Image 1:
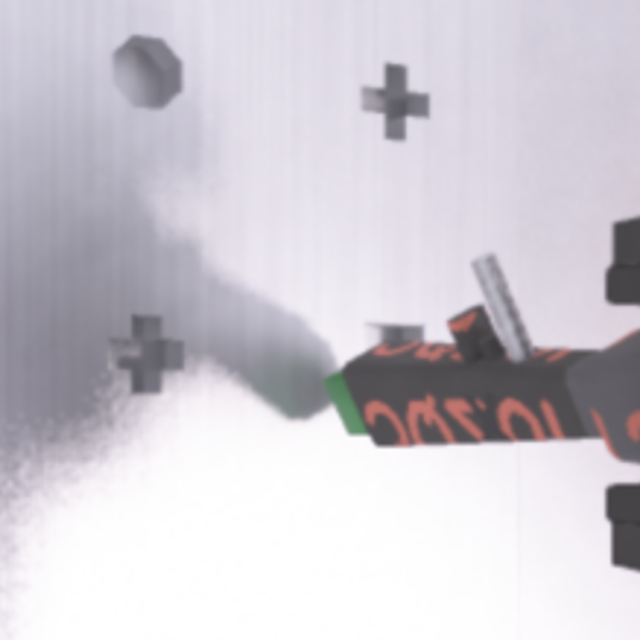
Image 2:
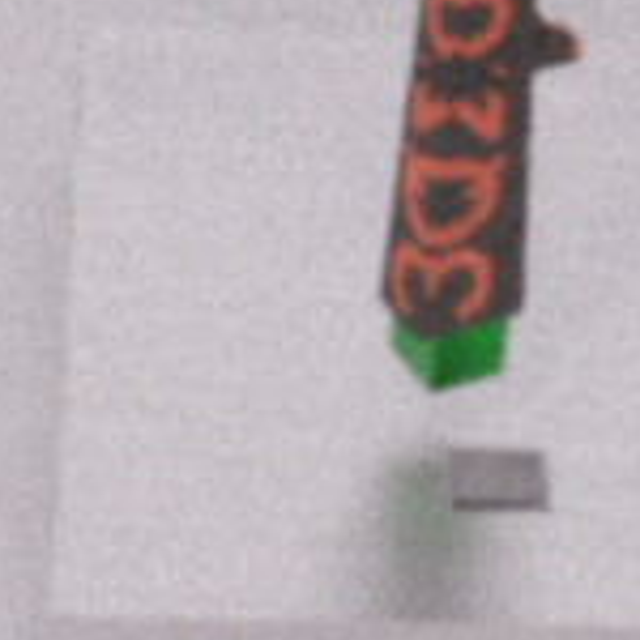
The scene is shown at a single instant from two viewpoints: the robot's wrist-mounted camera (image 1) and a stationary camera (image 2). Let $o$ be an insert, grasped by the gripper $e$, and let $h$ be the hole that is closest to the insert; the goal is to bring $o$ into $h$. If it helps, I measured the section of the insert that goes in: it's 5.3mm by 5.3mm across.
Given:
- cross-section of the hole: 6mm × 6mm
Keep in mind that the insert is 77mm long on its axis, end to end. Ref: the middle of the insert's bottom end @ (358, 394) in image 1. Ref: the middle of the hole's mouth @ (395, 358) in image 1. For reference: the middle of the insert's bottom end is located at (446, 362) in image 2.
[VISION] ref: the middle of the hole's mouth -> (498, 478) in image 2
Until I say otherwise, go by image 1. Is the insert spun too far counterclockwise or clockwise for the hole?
Counterclockwise
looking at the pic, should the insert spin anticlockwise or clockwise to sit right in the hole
clockwise
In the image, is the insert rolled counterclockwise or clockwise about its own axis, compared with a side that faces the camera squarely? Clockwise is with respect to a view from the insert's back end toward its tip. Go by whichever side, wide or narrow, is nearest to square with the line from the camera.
Counterclockwise
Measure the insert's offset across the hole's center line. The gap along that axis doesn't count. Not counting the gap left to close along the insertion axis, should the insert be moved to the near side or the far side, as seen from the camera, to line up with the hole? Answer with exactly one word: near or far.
far
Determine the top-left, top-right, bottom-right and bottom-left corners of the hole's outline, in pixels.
(365, 324), (424, 325), (424, 392), (365, 392)
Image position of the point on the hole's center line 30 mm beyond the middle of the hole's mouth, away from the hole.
(596, 351)
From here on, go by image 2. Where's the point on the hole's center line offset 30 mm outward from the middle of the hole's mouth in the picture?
(539, 67)
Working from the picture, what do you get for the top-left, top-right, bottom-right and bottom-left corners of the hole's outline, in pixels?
(446, 445), (543, 447), (550, 511), (451, 508)
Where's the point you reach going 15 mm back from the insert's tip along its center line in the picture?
(464, 162)
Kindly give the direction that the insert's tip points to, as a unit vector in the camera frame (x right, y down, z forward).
[-0.07, 0.84, 0.53]
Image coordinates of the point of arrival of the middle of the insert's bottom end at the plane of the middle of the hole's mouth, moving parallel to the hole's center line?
(441, 415)
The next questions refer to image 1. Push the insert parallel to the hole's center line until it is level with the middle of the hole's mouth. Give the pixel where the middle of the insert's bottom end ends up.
(335, 394)
